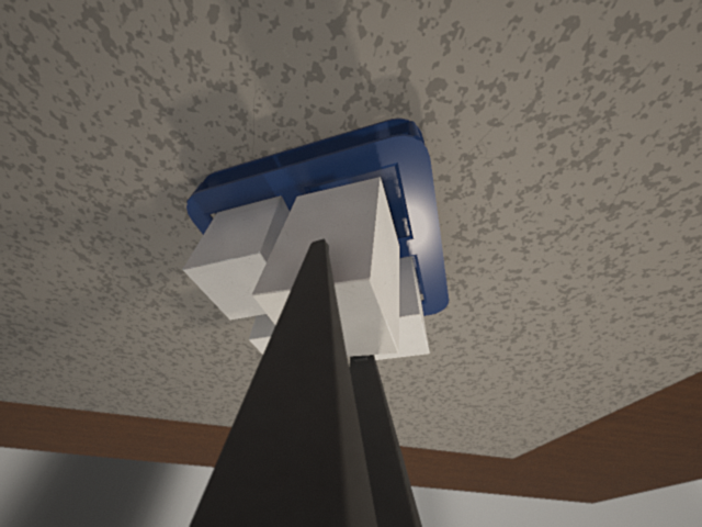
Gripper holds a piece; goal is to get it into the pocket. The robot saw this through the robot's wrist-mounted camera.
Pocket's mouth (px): (362, 214)
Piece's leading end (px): (350, 222)
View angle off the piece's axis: 36.2 degrees
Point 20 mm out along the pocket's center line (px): (361, 237)
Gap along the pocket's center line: 15.1 mm
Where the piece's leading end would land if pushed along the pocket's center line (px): (351, 206)
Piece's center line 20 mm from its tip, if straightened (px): (349, 248)
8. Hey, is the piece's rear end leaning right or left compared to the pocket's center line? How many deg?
4.6 degrees left
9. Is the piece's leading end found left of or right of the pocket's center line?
Left
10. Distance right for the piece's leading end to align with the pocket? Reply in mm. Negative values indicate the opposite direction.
6.0
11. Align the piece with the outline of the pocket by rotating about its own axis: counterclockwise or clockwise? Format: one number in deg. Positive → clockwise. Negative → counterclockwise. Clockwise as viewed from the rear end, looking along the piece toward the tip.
0.9
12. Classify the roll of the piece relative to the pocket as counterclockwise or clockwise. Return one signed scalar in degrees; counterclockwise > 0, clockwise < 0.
0.9
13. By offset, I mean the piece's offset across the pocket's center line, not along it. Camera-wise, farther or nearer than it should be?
Nearer
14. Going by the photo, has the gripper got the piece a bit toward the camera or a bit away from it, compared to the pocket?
A bit toward the camera, 5.6 mm.
